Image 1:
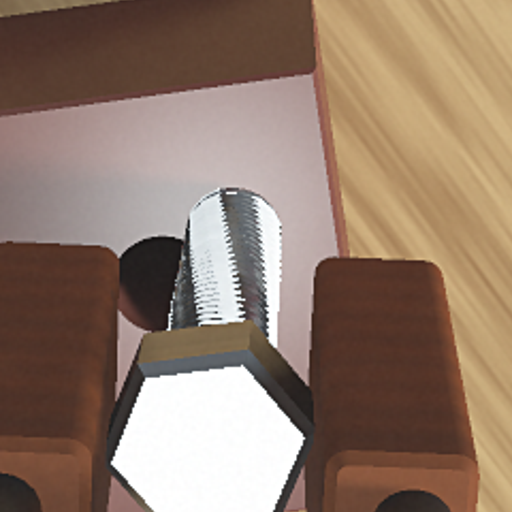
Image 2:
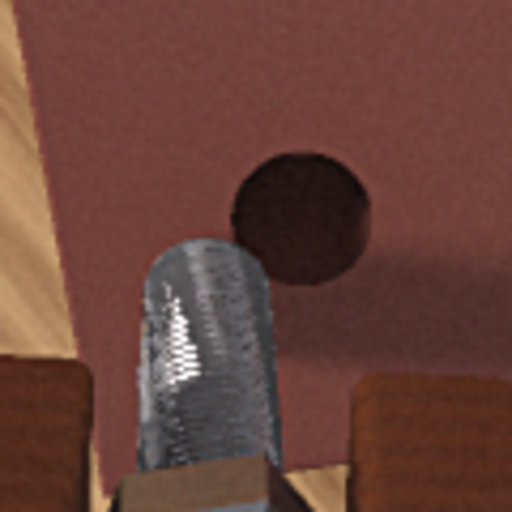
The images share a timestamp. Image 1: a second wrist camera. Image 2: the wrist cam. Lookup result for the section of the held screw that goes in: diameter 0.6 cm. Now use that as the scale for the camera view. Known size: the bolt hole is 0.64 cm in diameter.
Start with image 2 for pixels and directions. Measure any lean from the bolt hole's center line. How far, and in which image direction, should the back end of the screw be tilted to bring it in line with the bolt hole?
2° to the left
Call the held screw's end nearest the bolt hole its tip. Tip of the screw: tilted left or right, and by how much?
Left by 2°
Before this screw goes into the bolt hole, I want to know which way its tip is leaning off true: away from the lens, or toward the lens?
Toward the lens
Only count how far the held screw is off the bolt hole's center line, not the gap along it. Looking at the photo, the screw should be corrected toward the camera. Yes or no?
Yes
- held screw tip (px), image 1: (234, 232)
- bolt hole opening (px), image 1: (163, 285)
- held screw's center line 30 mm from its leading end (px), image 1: (212, 414)
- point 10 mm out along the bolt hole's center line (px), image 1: (157, 346)
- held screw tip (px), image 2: (206, 295)
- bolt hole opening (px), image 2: (301, 219)
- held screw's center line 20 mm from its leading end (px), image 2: (210, 471)
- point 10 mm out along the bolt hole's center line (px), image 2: (303, 291)
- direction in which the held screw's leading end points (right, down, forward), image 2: [-0.07, -0.44, 0.90]
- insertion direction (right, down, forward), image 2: [-0.04, -0.41, 0.91]
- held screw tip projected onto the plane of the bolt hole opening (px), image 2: (206, 293)
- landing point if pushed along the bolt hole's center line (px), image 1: (234, 230)
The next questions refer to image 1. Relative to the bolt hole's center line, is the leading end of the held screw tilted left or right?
right
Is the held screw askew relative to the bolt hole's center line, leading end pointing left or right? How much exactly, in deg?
right, 2°
